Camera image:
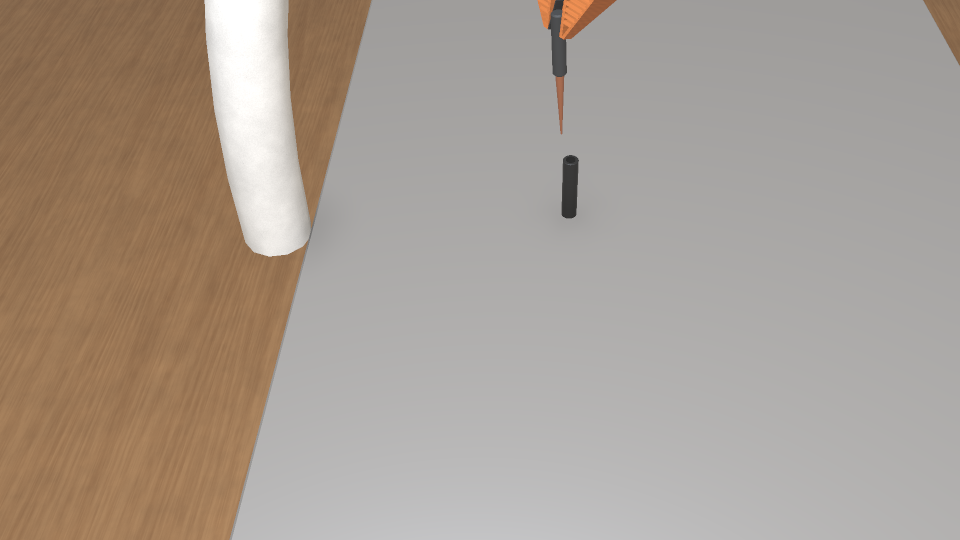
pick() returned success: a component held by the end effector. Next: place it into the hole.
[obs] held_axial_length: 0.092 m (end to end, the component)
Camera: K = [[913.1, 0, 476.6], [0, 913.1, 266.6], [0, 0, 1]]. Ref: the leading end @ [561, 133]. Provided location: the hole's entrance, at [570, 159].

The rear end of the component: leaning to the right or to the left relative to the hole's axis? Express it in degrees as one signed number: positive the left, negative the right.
+2.4
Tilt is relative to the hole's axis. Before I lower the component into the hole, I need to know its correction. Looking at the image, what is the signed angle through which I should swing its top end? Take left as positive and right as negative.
-2.4°
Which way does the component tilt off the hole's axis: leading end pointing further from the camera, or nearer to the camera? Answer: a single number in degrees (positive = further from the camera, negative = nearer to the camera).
-1.9
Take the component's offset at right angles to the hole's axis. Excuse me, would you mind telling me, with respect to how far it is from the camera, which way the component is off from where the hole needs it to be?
Too far from the camera
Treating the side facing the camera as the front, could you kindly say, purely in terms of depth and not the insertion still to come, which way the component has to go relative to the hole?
Toward the front
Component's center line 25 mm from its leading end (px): [560, 103]
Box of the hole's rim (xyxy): [565, 156, 575, 162]
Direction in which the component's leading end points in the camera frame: [0.09, 0.72, 0.69]
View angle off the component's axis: 54.5°
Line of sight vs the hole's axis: 51.0°
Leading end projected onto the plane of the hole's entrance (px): [560, 154]
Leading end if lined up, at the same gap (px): [571, 139]
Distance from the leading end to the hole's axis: 0.0093 m
